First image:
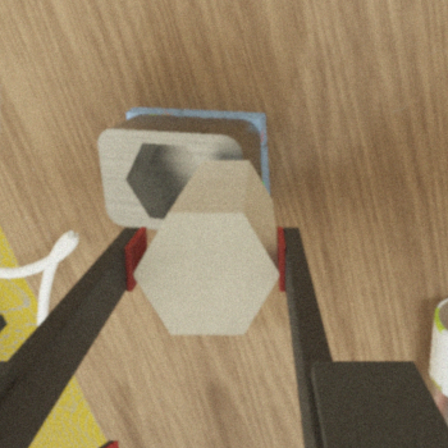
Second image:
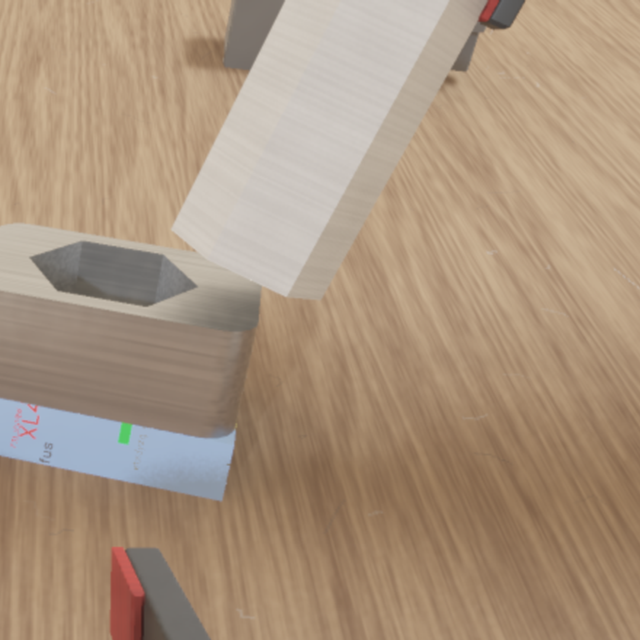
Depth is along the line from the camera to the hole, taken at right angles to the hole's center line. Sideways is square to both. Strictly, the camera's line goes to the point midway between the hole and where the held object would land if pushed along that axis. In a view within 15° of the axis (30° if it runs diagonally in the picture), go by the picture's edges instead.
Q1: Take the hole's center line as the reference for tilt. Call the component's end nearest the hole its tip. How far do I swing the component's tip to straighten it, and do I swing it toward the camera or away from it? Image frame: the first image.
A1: 19°, toward the camera
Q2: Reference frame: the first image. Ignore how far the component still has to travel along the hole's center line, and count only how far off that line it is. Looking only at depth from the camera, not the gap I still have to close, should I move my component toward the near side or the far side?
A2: Toward the far side.
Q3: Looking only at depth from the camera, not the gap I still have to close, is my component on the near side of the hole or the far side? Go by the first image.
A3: It's on the near side.
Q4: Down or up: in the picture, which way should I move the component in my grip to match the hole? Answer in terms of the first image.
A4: up
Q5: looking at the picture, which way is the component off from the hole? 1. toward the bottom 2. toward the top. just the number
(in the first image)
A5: 1
